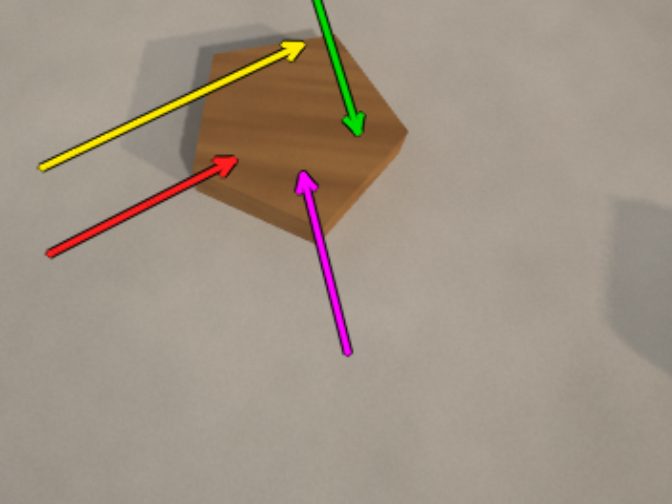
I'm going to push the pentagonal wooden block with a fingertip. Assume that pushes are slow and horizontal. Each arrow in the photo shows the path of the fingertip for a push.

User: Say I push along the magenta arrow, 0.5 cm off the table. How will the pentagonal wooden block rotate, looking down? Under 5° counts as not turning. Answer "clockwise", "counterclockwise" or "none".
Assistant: none
